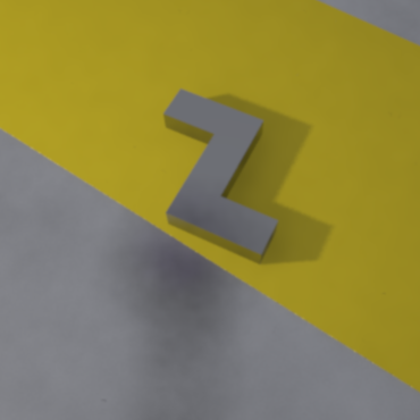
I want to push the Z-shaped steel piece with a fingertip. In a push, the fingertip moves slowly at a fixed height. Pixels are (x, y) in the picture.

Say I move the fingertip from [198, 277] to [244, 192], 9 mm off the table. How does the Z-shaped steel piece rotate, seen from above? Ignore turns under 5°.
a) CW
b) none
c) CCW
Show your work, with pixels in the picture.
In the picture, it goes mostly up.
The center of mass is at [217, 170].
The push's line passes right of the center of mass.
Pushing up, right of the center of mass, turns it counterclockwise.
Answer: c
